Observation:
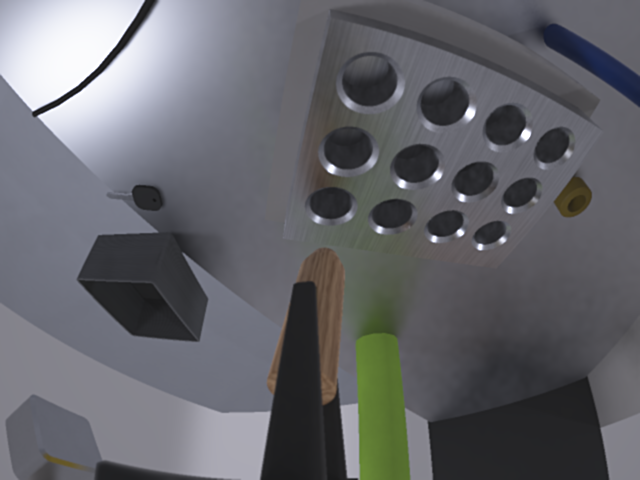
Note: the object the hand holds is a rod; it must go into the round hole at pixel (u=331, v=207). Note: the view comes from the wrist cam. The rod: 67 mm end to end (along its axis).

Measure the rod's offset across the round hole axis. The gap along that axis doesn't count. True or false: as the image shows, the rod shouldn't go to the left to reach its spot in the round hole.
True
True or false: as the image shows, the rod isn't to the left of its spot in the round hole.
False
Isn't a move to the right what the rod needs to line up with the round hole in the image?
Yes
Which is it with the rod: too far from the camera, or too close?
Too far from the camera, 14.7 mm.
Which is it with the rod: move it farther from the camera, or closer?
Move it closer to the camera, 14.7 mm.
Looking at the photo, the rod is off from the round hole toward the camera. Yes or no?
No
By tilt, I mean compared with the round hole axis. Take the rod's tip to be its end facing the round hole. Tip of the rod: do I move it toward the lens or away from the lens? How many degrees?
Toward the lens, 22°
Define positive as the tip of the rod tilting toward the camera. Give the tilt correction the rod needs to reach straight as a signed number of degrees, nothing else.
22
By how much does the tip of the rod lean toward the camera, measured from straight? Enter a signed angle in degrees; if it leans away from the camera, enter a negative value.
-22°
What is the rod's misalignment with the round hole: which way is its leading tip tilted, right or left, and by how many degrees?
Right, 5 degrees
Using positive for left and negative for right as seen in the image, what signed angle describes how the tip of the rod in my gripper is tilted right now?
-5°
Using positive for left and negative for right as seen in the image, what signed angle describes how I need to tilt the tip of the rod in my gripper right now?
5°
